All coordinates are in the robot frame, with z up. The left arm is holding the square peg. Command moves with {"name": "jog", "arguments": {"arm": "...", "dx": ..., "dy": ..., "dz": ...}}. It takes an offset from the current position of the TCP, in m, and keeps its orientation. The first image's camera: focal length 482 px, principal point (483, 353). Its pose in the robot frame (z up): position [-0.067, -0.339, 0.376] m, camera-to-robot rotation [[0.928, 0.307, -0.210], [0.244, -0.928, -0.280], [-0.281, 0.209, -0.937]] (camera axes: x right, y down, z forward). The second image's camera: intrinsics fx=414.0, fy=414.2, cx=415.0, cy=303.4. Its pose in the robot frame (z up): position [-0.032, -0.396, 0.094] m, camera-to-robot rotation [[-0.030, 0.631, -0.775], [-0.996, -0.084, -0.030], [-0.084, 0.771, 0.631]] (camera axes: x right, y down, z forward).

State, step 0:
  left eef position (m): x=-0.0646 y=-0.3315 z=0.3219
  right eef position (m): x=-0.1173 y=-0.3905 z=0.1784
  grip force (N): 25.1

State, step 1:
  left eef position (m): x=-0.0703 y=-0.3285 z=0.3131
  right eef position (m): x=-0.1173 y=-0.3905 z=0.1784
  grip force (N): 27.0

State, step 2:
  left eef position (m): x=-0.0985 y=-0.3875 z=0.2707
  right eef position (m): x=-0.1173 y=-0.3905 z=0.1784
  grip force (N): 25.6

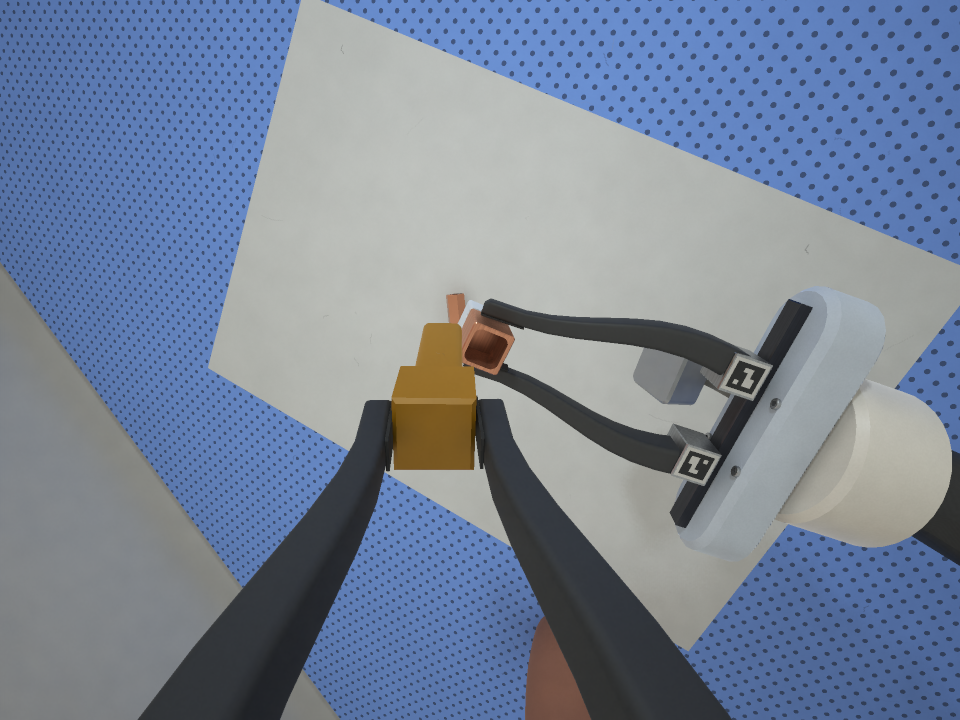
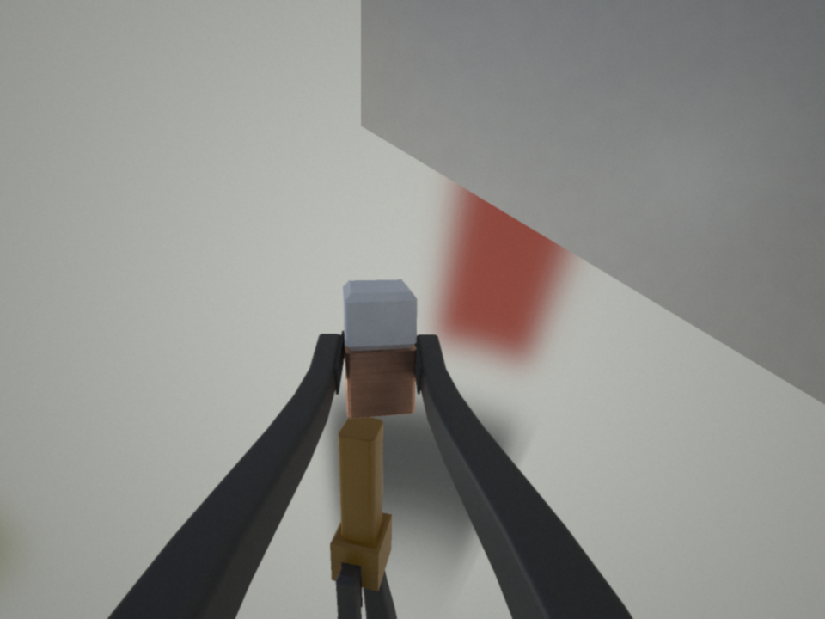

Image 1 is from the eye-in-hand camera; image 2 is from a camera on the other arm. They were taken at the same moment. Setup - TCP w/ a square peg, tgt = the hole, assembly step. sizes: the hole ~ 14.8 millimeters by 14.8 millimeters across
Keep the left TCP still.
{"name": "jog", "arguments": {"arm": "left", "dx": 0.0000, "dy": 0.0000, "dz": 0.0000}}
